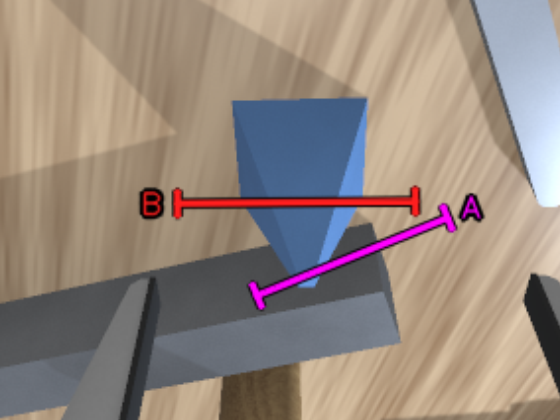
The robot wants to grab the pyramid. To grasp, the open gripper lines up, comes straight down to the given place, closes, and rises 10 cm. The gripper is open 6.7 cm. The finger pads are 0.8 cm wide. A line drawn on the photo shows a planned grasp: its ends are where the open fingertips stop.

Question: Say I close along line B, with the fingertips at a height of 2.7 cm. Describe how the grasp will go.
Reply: It's held firmly, and lifts cleanly.
